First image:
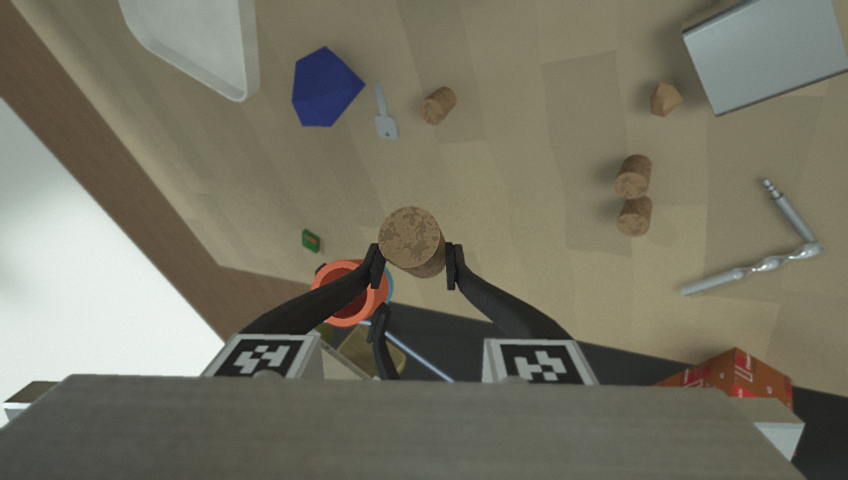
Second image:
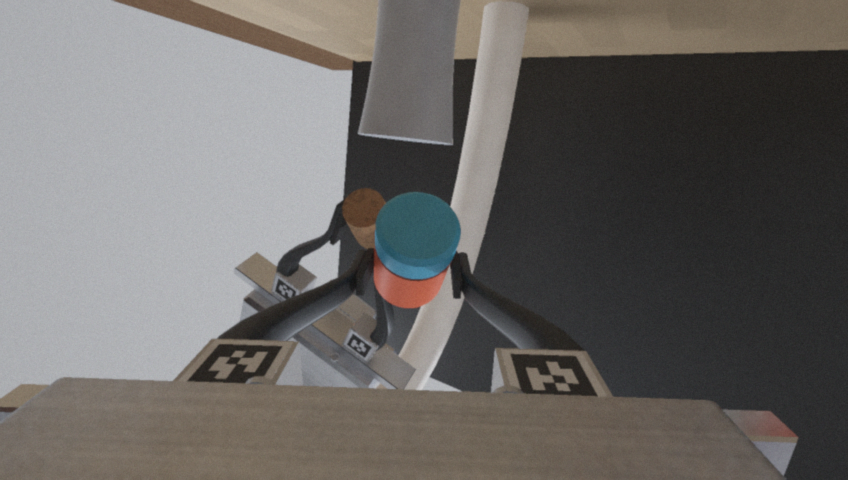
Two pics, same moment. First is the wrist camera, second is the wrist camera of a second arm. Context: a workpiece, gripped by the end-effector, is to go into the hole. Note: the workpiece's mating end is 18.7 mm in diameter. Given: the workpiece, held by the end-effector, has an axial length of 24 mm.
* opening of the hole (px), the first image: (342, 293)
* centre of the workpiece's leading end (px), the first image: (425, 255)
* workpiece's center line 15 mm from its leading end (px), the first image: (415, 244)
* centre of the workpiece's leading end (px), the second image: (363, 207)
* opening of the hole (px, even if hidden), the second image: (408, 275)
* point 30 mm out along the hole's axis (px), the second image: (402, 303)
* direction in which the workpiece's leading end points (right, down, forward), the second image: [-0.11, -0.33, -0.94]
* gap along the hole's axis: 2 mm
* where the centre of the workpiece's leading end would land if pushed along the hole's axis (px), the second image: (363, 204)
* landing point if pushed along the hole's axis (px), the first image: (426, 255)
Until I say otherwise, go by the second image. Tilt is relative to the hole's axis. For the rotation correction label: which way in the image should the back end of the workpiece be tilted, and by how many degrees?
Left, 12°
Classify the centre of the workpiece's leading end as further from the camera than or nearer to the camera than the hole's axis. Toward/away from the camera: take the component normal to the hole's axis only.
further
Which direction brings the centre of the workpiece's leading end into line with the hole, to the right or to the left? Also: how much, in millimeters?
19 mm right
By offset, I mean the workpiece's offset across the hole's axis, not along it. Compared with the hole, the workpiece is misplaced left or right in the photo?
Left
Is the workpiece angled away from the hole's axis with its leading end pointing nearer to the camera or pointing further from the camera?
nearer
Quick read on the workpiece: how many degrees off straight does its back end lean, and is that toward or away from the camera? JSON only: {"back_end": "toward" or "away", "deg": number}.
{"back_end": "away", "deg": 9}
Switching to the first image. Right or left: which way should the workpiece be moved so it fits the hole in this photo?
left
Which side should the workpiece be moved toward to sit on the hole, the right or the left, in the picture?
left
